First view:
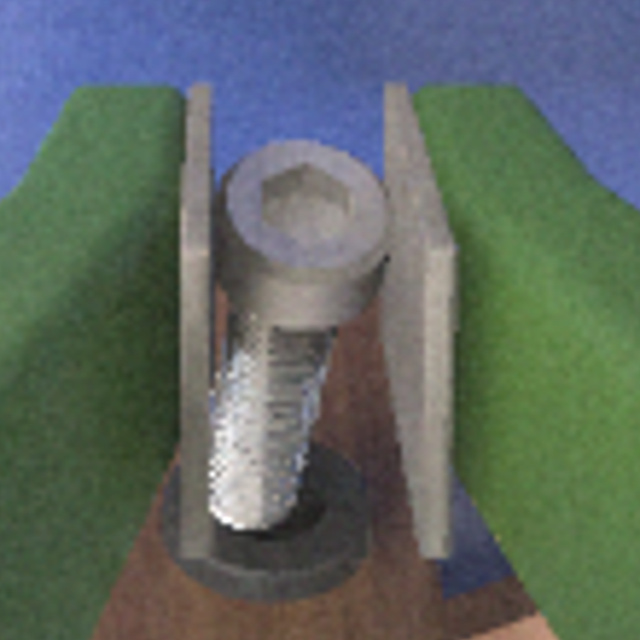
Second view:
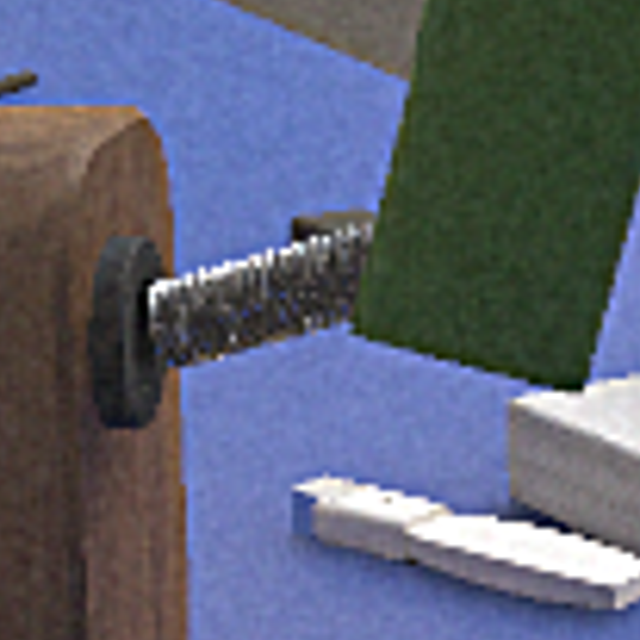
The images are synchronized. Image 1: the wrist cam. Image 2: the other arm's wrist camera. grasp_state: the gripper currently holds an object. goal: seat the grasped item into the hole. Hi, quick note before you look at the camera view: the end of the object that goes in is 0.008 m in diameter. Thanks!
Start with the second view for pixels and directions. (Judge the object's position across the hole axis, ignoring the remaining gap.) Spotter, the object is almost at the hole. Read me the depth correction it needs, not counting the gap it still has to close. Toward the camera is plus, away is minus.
+1.6 mm

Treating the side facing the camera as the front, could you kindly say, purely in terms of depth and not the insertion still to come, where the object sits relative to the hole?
Behind it

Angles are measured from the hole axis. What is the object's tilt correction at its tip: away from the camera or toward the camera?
The tip needs 8° toward the camera.

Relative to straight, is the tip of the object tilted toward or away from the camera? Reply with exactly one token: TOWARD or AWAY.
AWAY

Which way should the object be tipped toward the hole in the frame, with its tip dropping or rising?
rising

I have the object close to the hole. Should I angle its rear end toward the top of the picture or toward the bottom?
Bottom
